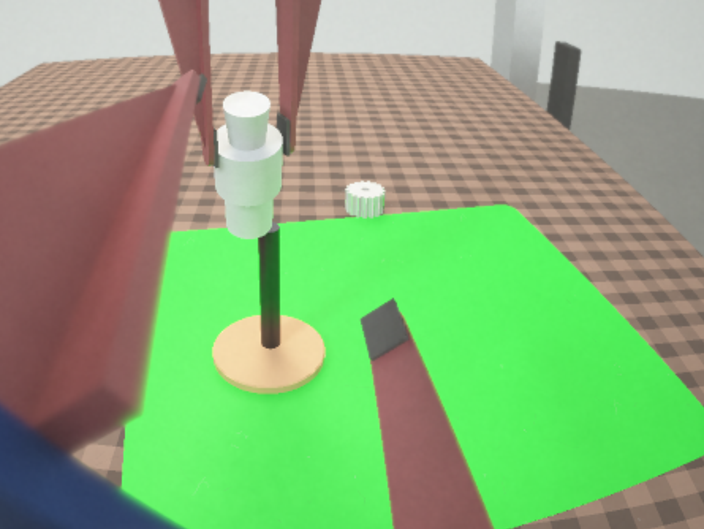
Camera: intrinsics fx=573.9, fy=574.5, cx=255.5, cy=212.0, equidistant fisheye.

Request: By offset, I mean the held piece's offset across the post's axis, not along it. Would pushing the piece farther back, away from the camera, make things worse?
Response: No

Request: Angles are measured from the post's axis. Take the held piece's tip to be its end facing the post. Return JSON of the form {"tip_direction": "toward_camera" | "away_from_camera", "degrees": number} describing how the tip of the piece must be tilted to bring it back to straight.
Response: {"tip_direction": "toward_camera", "degrees": 16.5}

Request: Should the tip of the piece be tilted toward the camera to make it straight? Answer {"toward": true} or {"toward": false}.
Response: {"toward": true}

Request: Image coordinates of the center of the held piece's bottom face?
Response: (249, 222)

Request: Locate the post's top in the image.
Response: (268, 227)

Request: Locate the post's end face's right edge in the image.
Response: (279, 226)

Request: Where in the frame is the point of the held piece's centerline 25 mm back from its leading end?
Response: (248, 182)

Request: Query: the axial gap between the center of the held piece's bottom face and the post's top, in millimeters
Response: 4.2

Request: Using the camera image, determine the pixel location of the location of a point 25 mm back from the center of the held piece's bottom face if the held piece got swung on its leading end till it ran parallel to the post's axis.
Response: (247, 173)
